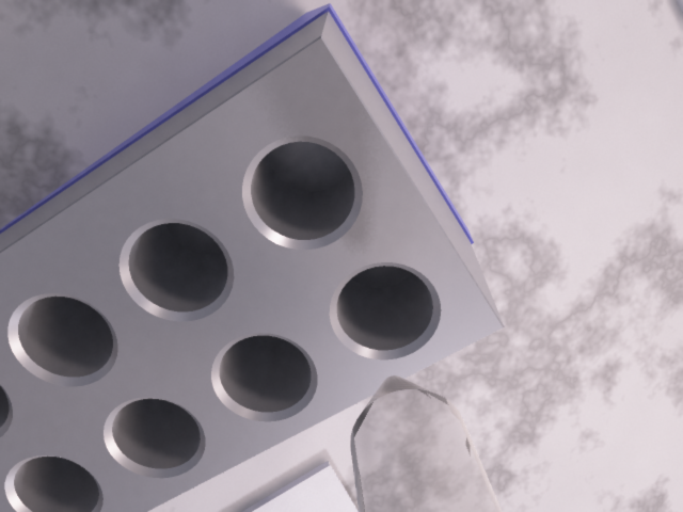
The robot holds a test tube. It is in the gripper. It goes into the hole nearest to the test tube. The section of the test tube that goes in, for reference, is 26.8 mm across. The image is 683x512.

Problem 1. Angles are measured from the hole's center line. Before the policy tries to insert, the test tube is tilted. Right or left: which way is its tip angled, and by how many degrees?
Left, 5 degrees
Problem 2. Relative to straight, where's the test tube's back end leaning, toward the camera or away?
It's leaning toward the camera.
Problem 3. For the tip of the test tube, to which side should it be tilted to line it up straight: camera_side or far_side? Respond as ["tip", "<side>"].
["tip", "camera_side"]
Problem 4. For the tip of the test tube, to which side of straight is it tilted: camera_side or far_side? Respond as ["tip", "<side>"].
["tip", "far_side"]
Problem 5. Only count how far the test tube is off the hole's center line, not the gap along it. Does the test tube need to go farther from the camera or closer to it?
Closer to the camera, by 10.5 mm.
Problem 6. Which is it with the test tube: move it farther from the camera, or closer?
Move it closer to the camera, 10.5 mm.
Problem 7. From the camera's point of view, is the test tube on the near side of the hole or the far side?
The far side.
